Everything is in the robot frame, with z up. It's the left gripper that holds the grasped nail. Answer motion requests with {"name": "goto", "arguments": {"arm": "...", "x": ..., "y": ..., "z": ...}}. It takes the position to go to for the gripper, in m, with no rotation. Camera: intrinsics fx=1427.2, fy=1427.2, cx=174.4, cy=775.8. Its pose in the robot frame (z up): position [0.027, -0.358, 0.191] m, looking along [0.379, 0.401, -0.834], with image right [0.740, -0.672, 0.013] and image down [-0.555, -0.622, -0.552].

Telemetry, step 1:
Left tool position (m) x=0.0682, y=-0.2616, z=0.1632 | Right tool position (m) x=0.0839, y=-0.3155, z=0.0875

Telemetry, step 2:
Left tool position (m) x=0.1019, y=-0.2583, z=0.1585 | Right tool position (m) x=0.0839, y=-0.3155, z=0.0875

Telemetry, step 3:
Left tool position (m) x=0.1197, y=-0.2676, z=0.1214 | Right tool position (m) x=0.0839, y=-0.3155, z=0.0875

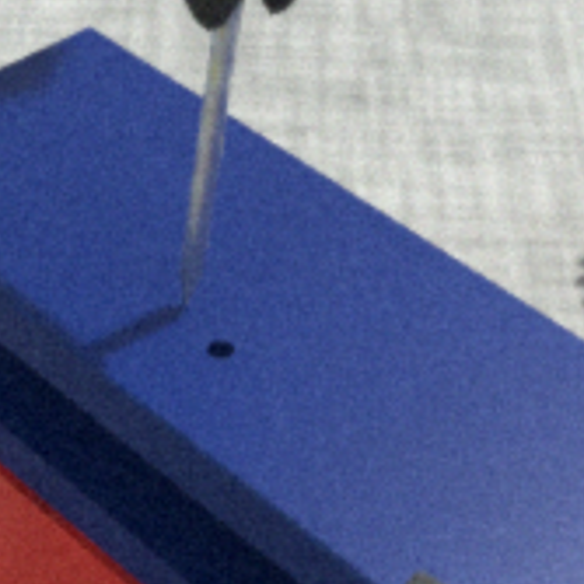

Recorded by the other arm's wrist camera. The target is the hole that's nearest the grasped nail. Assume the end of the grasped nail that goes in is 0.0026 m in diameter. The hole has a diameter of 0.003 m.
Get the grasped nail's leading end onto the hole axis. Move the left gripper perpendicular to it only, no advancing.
{"name": "goto", "arguments": {"arm": "left", "x": 0.1175, "y": -0.2753, "z": 0.1214}}
